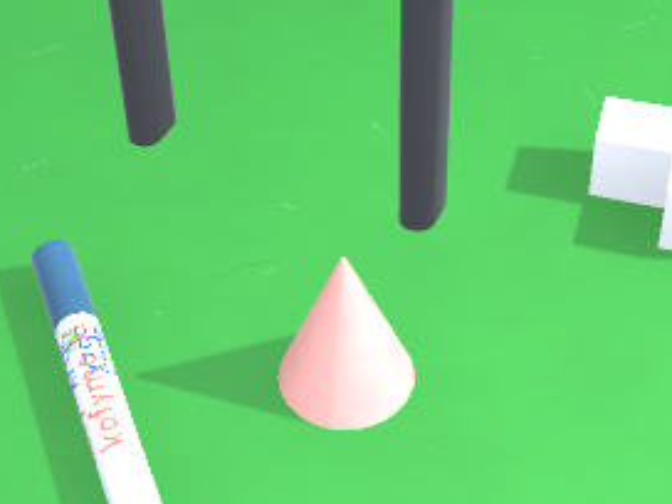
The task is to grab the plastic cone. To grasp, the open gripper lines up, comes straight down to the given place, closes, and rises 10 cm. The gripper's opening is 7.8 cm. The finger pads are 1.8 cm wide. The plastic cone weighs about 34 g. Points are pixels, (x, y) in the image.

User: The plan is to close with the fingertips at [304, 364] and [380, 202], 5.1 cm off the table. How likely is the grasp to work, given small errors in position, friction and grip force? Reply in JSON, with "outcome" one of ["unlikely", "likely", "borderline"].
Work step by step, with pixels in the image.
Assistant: Way in: clear.
The fingers overlap it by 0.8 cm from their tips.
Width at the pads: 0.6 cm
Once gripped, the pads press on it about 20° from head-on.
Weight: about 34 g
Center of mass: [345, 346], 0.0 cm horizontally from the middle of where it's gripped
The pads can hold that.
Answer: {"outcome": "likely"}
